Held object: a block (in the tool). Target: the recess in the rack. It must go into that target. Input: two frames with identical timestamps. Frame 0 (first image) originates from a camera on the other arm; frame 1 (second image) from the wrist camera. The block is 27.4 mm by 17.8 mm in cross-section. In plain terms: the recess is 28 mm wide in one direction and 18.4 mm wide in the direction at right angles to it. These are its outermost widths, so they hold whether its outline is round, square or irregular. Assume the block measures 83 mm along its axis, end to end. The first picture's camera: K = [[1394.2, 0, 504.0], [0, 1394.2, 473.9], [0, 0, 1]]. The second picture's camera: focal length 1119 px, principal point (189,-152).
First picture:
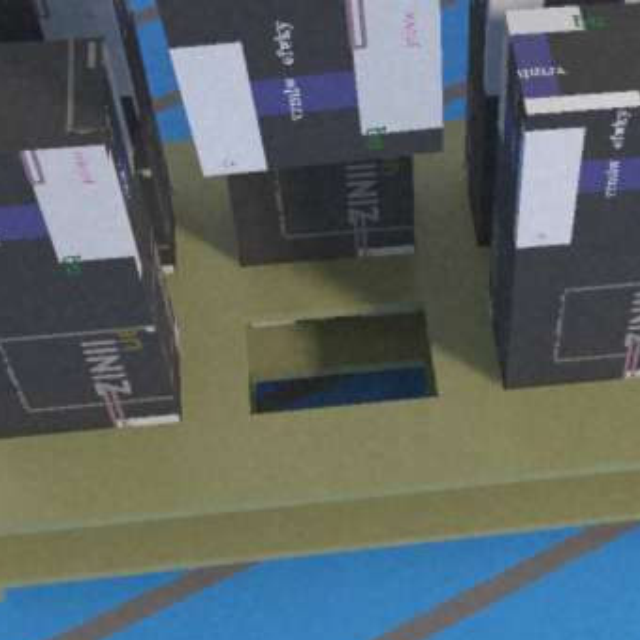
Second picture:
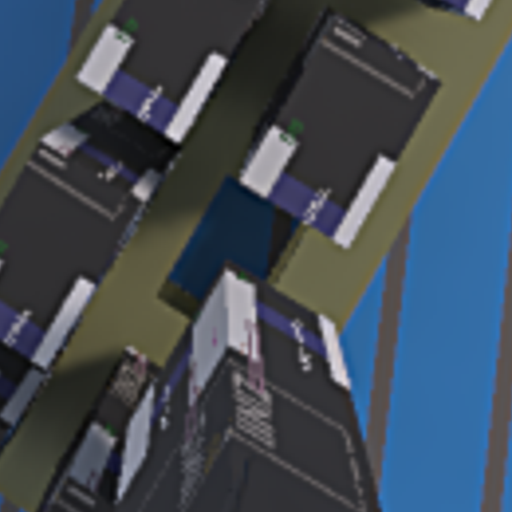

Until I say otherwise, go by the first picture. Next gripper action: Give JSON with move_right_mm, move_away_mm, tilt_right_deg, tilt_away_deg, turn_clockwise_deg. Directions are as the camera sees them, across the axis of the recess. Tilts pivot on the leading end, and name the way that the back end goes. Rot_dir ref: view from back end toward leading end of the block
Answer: {"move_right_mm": -0.2, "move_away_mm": 3.7, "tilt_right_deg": 2, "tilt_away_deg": 6, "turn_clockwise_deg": 0}

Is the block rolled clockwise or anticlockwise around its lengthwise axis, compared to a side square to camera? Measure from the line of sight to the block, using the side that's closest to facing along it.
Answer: Clockwise
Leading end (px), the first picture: (317,103)
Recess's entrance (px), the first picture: (339,356)
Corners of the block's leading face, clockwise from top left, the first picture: (196,55), (424,33), (443,152), (204,176)
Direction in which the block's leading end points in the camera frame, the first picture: [-0.02, 0.43, 0.90]
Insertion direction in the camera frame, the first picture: [-0.05, 0.52, 0.85]
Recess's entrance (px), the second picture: (231,262)
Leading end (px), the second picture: (231,373)
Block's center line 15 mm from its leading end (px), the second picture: (232,424)
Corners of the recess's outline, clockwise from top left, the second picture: (227,173), (309,225), (235,353), (153,299)
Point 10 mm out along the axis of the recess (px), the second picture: (228,276)
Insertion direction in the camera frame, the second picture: [0.10, 0.11, 0.99]
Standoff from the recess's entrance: 54.7 mm
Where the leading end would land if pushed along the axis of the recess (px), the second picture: (248,272)
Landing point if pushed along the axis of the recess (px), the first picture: (342,375)
